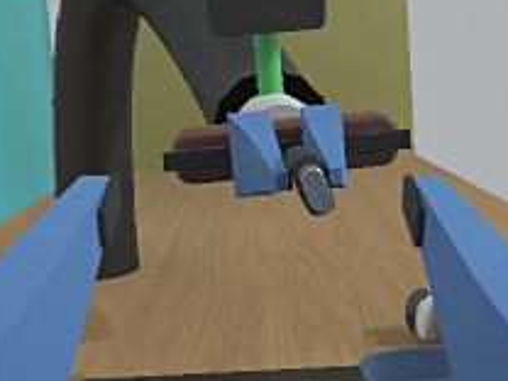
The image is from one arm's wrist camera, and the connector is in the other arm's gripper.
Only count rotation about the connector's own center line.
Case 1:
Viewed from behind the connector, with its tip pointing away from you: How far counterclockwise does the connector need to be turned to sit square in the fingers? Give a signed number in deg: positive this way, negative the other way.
16
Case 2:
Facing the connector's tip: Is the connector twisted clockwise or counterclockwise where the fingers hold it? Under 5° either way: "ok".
Counterclockwise
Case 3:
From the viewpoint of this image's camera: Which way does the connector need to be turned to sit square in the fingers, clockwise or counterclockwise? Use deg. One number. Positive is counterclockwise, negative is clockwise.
-16
